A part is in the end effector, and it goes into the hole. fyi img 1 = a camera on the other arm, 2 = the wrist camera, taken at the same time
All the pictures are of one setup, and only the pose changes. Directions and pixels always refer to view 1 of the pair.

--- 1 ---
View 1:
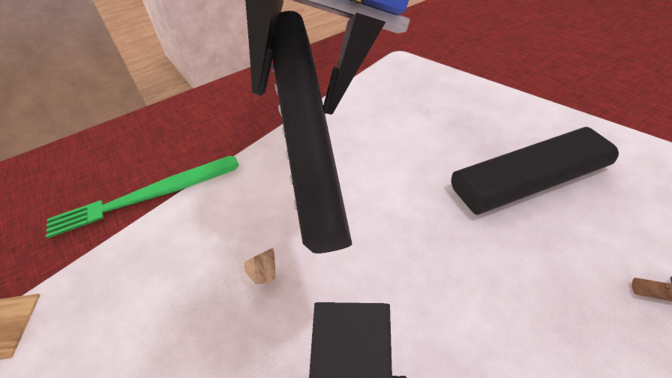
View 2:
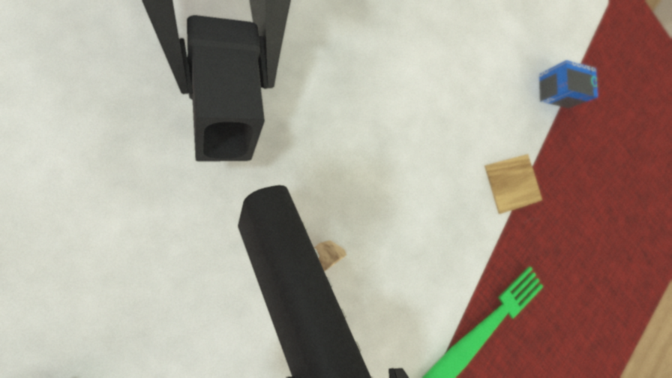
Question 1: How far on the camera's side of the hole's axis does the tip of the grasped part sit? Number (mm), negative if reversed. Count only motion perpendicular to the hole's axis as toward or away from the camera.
-1.3

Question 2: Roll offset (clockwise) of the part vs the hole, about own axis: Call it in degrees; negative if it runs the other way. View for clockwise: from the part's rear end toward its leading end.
+3

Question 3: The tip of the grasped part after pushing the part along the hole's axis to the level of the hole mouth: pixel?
(324, 317)

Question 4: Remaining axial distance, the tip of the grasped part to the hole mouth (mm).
30.8 mm

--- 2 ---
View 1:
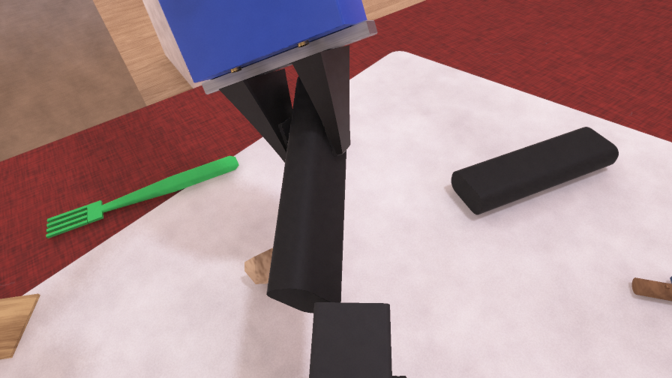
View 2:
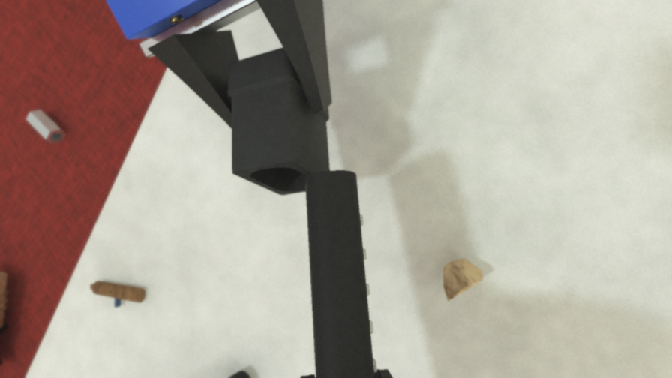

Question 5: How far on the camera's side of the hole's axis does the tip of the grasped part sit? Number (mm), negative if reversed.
-0.8

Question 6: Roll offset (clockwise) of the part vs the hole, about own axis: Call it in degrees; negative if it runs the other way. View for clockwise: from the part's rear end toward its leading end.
+24

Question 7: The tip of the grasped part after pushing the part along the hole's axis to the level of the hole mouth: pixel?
(304, 315)

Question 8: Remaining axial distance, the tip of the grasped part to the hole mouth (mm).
5.1 mm

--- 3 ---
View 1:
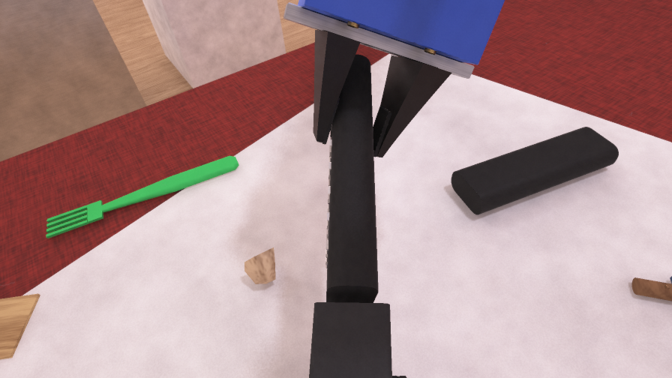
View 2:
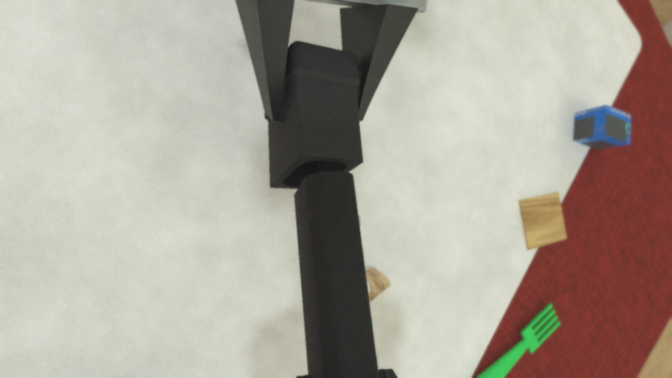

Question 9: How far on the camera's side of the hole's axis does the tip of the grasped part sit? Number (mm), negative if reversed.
+4.9

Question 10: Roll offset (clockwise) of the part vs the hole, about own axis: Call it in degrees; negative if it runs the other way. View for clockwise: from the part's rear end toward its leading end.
-8

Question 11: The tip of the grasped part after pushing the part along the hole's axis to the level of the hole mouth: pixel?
(350, 314)

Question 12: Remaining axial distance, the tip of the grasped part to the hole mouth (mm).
6.0 mm

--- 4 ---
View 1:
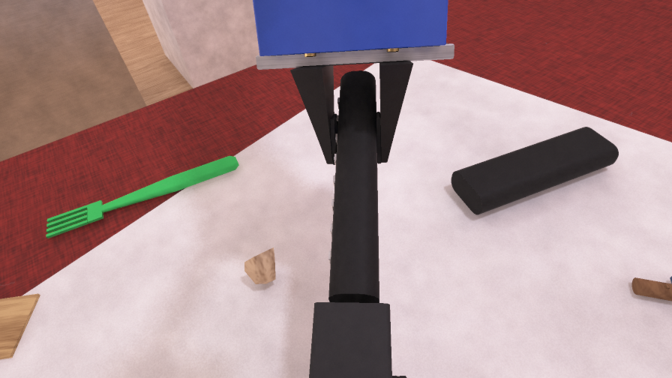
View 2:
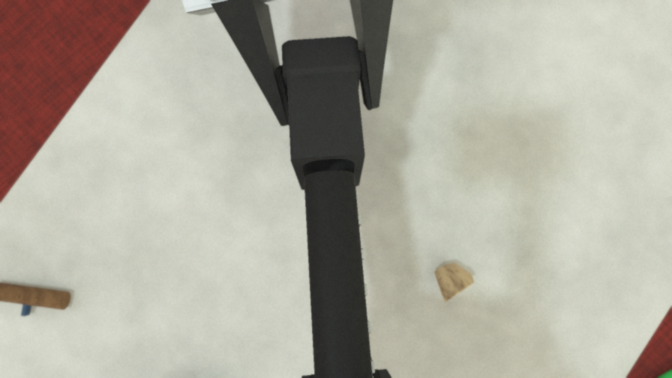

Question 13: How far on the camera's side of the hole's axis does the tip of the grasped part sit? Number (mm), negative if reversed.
0.0

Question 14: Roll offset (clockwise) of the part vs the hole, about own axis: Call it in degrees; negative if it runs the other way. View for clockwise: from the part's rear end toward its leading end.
0

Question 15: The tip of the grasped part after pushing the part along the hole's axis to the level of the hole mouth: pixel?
(355, 317)

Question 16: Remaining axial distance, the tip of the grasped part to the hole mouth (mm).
4.1 mm

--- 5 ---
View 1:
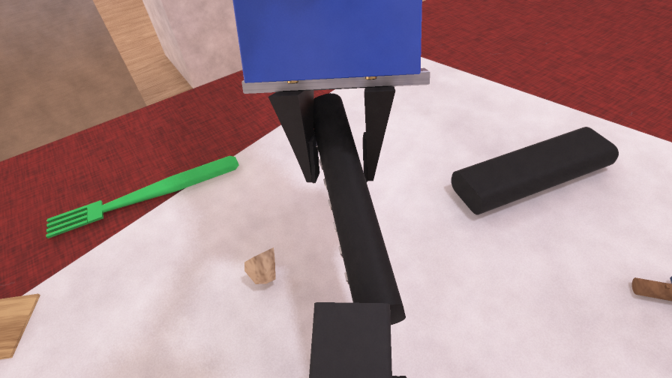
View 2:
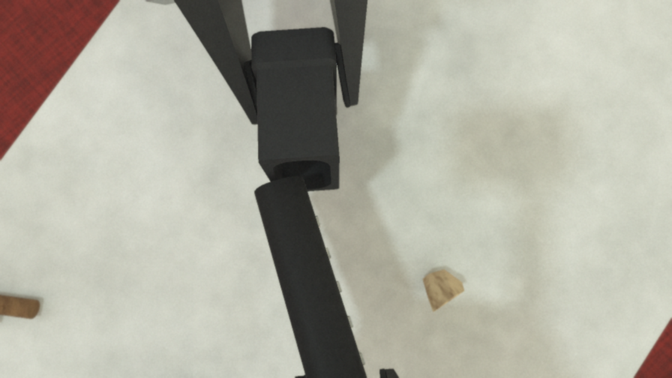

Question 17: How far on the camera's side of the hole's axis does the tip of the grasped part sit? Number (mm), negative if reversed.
-10.6

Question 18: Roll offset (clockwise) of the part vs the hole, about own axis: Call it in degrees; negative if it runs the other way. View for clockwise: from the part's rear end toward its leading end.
+6

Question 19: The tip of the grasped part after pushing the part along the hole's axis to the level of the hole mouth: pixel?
(382, 324)

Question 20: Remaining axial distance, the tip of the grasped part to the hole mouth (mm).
2.7 mm
